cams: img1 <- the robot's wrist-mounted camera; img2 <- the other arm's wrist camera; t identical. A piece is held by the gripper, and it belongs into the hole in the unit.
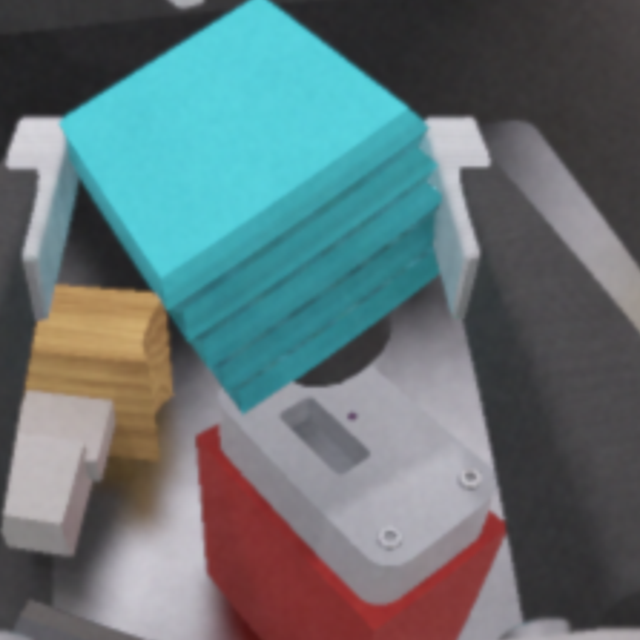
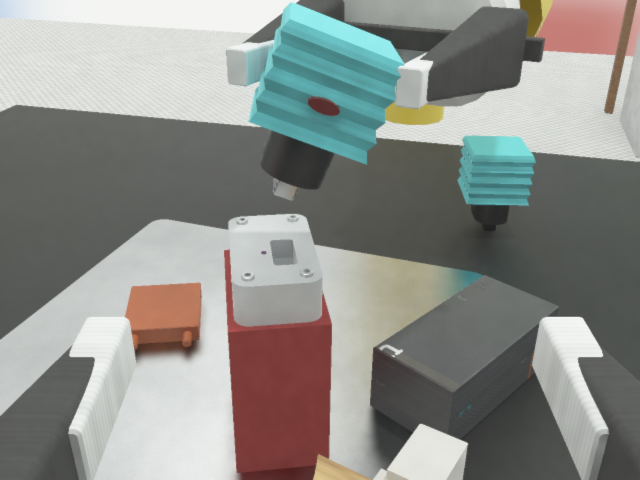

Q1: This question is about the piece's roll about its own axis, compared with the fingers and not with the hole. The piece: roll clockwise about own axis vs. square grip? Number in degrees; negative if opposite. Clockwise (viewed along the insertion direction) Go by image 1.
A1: -30
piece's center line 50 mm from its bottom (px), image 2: (337, 48)
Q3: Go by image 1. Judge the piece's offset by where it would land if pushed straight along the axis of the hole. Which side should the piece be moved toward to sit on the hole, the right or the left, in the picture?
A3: right
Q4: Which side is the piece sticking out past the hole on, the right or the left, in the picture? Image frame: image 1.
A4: left
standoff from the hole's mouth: 26.7 mm
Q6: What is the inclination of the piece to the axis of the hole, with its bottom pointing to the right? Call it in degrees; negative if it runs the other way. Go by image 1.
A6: 16
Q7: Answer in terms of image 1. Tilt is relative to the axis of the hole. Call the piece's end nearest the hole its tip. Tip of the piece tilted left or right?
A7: Right
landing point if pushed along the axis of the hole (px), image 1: (313, 424)
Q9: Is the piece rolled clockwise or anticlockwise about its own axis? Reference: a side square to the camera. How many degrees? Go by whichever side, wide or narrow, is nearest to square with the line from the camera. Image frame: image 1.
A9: anticlockwise, 12 deg
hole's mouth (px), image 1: (324, 434)
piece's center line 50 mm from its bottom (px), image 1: (230, 145)
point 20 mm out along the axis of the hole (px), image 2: (282, 201)
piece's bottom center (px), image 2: (283, 187)
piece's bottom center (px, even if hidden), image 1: (321, 333)
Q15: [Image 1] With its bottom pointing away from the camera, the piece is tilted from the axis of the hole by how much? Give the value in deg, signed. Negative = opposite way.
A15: 14
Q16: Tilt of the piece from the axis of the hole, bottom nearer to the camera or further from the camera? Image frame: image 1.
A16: further
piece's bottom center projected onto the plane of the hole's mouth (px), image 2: (284, 256)
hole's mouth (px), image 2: (283, 251)
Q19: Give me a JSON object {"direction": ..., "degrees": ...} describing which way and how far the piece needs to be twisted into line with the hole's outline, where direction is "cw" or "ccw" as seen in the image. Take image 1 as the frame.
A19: {"direction": "ccw", "degrees": 7}
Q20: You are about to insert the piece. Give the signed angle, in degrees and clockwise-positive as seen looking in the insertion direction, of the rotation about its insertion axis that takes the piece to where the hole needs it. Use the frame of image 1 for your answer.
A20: -7°
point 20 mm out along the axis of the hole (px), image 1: (330, 368)
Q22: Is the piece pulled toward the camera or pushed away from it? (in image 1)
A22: pushed
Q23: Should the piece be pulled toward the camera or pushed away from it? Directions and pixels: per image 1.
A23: pulled
